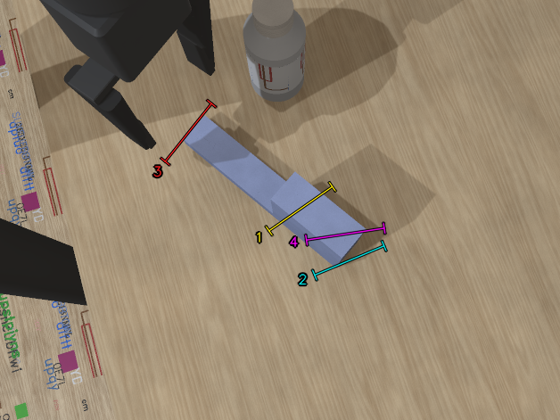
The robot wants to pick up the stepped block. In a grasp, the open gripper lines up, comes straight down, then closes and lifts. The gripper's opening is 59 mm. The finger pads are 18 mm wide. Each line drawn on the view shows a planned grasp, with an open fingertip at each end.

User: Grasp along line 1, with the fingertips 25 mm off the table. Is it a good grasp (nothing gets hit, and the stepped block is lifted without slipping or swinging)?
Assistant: Yes
